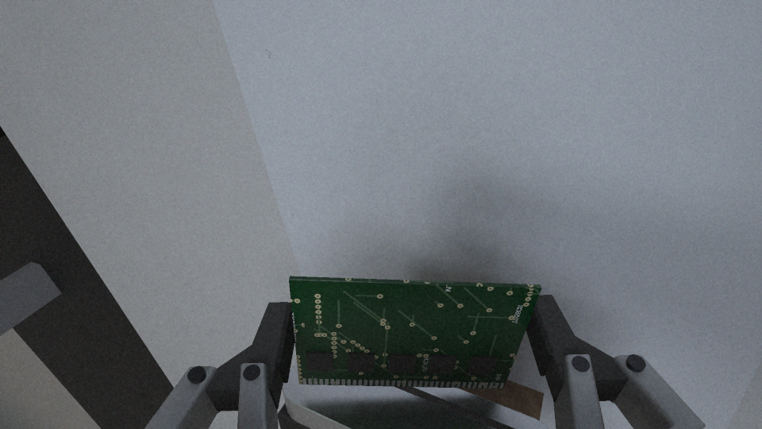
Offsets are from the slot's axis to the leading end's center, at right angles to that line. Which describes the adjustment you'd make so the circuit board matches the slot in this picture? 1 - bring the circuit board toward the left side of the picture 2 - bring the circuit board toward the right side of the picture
2

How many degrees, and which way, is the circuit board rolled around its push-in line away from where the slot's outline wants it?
25° counterclockwise.

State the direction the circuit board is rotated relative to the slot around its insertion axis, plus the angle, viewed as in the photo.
counterclockwise, 25°

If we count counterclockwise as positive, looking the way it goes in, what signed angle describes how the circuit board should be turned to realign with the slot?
-25°

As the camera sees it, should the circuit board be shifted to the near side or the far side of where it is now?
the near side

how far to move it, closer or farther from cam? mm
closer, 0.6 mm

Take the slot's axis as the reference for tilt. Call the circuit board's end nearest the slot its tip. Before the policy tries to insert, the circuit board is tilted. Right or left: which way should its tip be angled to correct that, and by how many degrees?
Right, 3 degrees

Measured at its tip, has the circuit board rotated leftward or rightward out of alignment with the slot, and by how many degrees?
Leftward, 3°
